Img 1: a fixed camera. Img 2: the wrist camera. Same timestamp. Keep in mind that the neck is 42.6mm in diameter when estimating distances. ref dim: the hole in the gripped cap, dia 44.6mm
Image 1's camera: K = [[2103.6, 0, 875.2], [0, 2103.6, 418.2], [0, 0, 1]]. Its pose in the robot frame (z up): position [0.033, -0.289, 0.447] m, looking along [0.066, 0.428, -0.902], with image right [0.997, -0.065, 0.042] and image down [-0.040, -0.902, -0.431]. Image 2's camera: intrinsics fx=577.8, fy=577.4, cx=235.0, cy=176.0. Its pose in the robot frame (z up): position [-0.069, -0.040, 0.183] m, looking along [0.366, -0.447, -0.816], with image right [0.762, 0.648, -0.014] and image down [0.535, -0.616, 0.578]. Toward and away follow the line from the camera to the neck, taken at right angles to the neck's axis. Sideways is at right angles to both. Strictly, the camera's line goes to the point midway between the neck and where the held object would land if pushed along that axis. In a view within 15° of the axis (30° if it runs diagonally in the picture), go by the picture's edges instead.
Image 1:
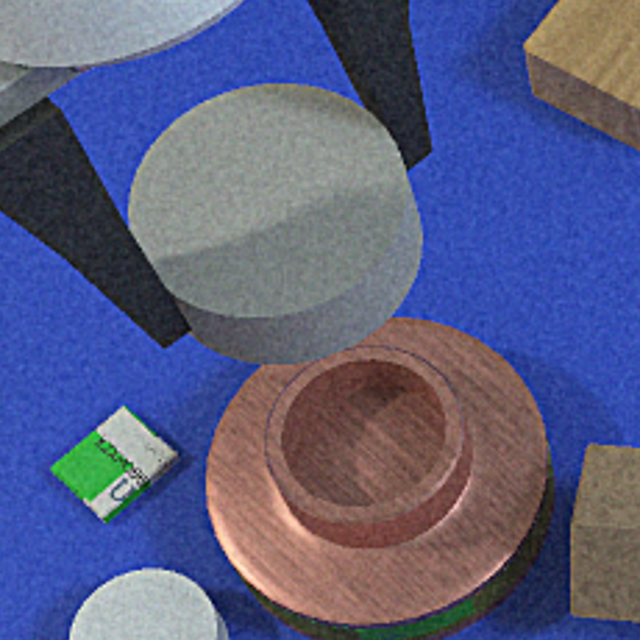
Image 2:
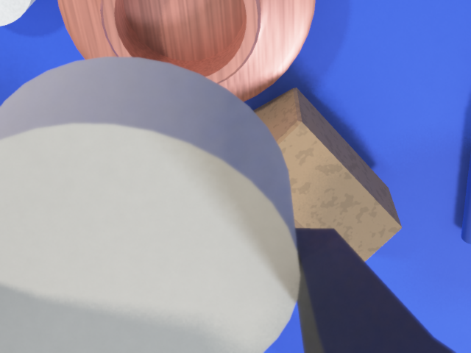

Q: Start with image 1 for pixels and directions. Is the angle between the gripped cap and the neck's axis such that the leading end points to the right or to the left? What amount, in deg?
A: 0°
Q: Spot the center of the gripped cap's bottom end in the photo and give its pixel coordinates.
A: x=290, y=249
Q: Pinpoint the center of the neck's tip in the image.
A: x=363, y=431
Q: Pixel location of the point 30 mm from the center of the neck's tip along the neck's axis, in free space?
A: x=337, y=368
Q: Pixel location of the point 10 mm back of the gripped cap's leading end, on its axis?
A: x=278, y=220
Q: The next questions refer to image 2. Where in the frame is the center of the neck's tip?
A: x=180, y=20
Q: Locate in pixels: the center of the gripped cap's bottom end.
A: x=137, y=199
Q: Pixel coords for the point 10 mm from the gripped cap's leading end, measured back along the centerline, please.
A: x=126, y=242
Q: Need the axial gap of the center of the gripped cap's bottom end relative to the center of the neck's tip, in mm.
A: 77.6
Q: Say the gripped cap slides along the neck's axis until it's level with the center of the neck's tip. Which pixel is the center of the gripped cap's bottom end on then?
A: x=181, y=20
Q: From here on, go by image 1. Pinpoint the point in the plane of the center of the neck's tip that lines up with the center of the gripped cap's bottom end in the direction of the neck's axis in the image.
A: x=365, y=431
